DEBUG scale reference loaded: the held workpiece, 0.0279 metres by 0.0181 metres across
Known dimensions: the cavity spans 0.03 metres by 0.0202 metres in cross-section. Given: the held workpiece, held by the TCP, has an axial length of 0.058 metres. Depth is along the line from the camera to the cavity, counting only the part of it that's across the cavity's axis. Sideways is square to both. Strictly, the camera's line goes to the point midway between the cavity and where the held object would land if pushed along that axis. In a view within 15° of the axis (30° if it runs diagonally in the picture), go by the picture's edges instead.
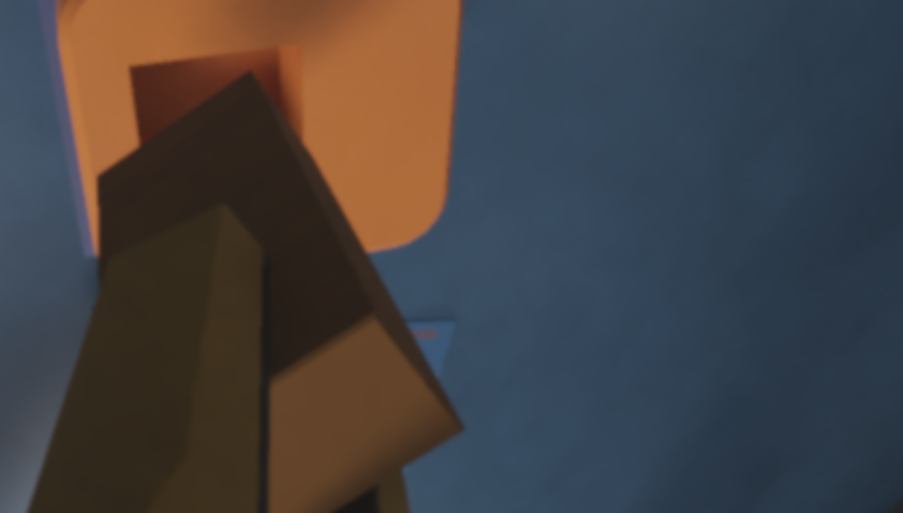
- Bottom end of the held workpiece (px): (207, 164)
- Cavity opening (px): (221, 109)
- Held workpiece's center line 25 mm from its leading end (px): (233, 255)
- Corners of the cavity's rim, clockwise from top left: (128, 66), (301, 44), (303, 147), (142, 172)
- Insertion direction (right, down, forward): [-0.26, -0.45, 0.86]
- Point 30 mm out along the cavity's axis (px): (263, 191)
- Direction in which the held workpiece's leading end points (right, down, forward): [-0.21, -0.45, 0.87]
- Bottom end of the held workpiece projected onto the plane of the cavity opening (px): (187, 115)

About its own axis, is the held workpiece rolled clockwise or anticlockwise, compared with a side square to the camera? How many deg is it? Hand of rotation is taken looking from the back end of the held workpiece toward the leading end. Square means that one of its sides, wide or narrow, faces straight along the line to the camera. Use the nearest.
21 deg anticlockwise

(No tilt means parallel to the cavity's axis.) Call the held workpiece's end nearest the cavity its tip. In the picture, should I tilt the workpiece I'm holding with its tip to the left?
Yes

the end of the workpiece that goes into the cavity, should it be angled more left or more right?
left

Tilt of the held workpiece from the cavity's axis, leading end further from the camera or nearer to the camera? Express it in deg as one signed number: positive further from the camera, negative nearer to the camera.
1

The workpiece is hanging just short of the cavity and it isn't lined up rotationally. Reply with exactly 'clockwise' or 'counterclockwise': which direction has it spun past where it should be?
counterclockwise
